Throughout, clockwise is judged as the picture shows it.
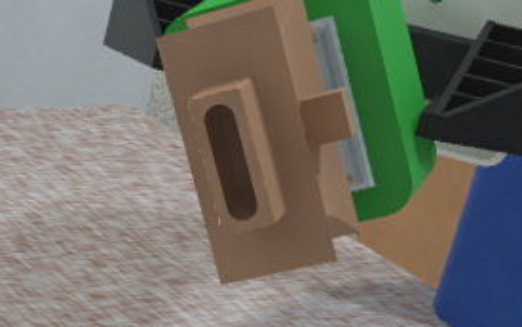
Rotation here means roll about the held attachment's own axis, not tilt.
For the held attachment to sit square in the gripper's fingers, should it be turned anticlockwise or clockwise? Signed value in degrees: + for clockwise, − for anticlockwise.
29.3
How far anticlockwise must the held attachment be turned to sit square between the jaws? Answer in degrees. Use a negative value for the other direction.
-29.3
